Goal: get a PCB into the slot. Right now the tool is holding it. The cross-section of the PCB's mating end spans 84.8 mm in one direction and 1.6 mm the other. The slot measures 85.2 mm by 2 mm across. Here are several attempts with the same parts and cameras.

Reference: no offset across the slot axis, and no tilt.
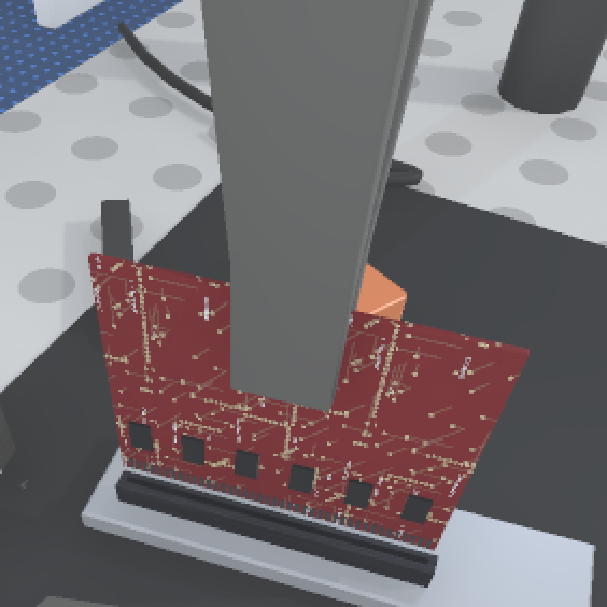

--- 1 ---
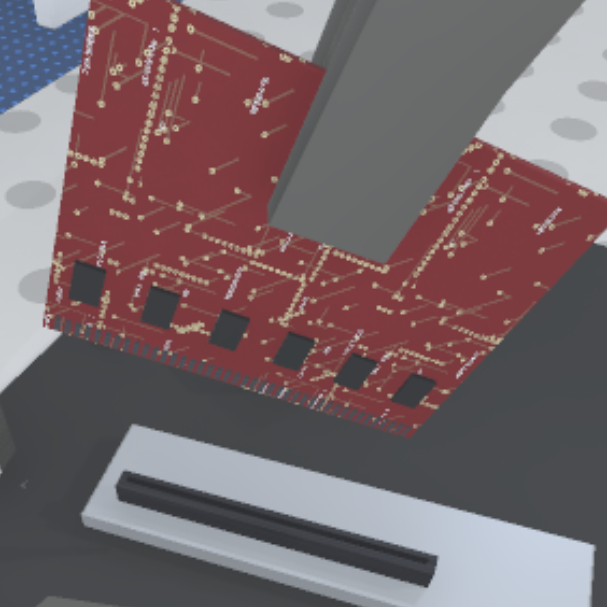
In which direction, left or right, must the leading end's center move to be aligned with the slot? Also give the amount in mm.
right, 10 mm

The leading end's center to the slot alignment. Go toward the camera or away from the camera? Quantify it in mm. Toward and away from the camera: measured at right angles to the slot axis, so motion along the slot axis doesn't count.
toward, 3 mm

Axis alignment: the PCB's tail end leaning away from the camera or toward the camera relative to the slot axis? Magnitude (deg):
toward, 4°
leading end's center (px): (239, 384)
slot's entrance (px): (271, 518)

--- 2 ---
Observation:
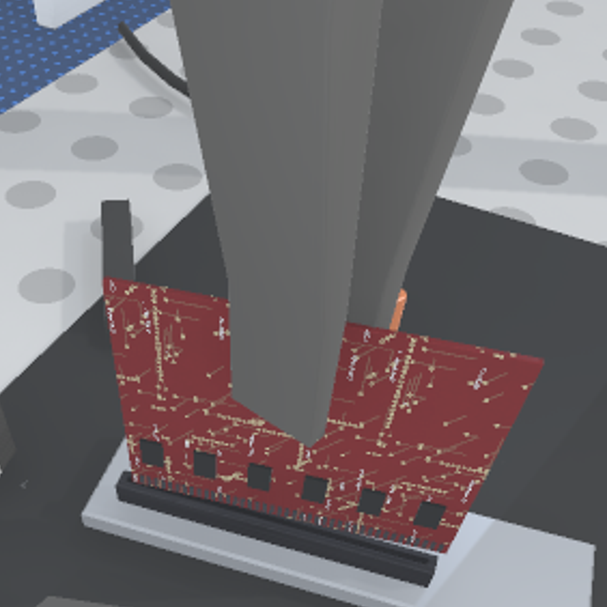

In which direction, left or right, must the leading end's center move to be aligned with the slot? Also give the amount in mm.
left, 3 mm

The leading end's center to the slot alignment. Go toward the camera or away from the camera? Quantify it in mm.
away, 1 mm

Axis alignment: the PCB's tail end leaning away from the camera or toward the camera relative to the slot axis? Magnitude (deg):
0°
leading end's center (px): (285, 515)
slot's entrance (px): (271, 518)

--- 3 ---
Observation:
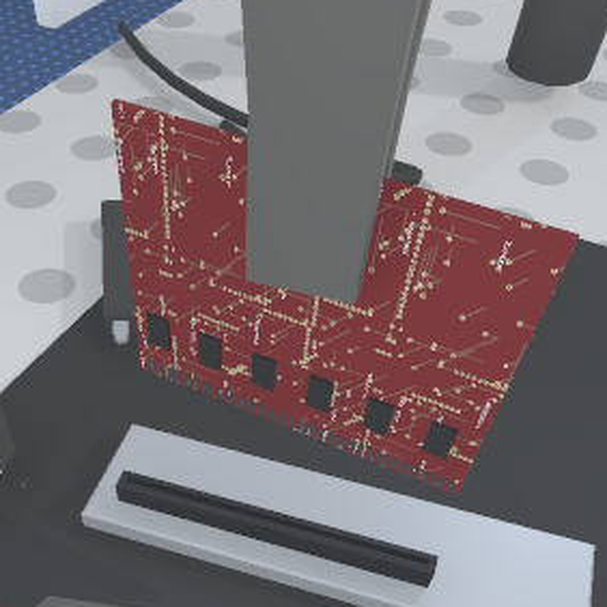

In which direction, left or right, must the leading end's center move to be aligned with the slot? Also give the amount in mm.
left, 2 mm

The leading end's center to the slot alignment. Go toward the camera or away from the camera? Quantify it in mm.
toward, 8 mm

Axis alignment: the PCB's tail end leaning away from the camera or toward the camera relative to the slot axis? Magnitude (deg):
0°
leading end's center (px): (290, 426)
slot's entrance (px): (271, 518)

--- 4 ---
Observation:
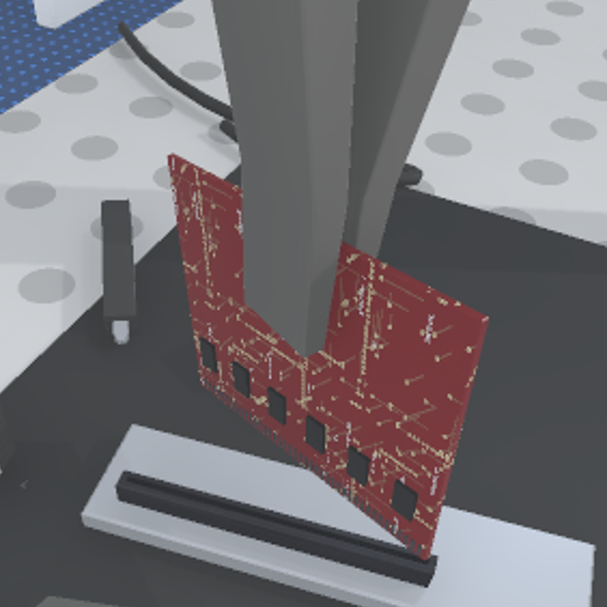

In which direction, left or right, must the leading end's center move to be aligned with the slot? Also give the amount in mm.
left, 6 mm

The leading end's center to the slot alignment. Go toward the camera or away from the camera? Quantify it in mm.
toward, 8 mm

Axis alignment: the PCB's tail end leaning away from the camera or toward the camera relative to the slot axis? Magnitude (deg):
away, 3°
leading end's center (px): (301, 461)
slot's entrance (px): (271, 518)

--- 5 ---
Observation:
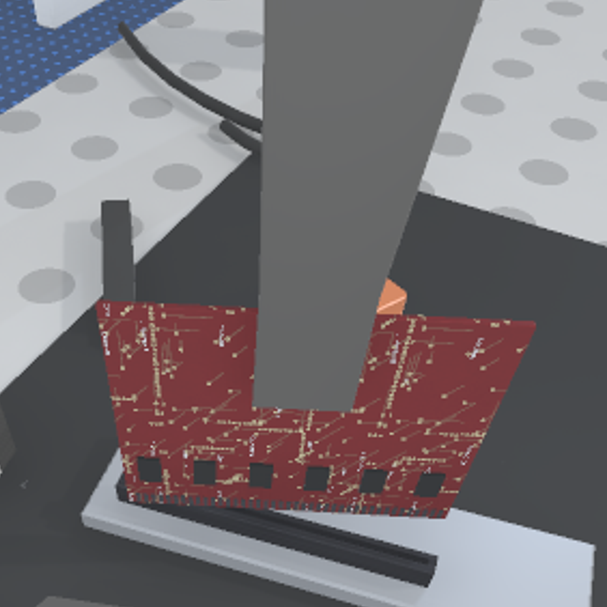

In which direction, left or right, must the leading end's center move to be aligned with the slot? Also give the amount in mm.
left, 3 mm

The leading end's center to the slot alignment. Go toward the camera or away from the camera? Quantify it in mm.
toward, 3 mm

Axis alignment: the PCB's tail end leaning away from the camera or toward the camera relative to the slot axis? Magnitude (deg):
0°
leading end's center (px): (286, 508)
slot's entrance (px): (271, 518)

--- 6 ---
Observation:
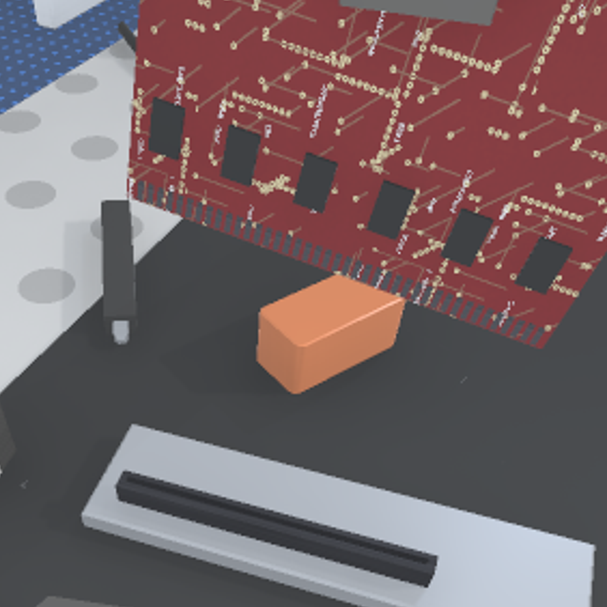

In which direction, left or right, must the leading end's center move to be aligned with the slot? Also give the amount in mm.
left, 6 mm

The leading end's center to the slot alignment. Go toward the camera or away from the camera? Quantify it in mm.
toward, 10 mm

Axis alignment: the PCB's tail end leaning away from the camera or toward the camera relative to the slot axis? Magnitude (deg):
away, 5°
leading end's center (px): (331, 270)
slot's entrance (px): (271, 518)

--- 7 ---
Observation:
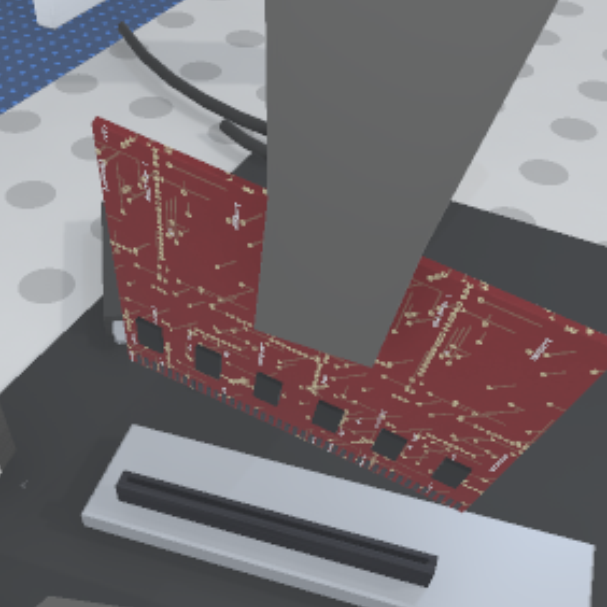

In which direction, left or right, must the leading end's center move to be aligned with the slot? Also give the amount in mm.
left, 3 mm

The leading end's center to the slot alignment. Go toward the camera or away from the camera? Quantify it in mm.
toward, 1 mm

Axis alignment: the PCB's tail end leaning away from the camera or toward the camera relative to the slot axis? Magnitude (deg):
toward, 16°
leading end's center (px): (293, 431)
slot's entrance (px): (271, 518)
